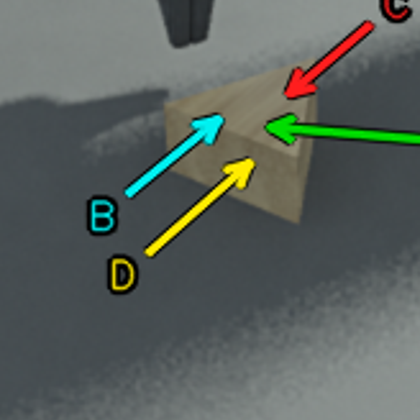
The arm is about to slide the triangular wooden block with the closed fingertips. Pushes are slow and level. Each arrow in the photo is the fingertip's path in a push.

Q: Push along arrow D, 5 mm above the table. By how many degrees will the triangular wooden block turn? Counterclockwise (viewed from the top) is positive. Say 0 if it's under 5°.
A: 0
